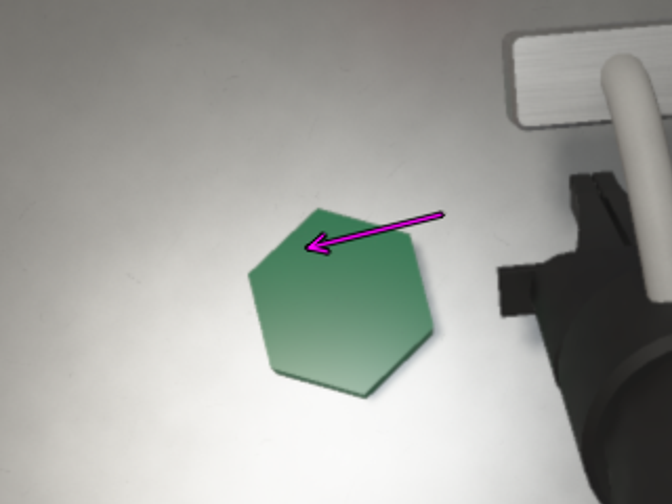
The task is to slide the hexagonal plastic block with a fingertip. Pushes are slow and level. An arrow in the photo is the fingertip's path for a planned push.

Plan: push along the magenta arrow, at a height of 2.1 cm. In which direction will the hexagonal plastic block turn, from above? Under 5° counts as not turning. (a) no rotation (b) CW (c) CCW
c
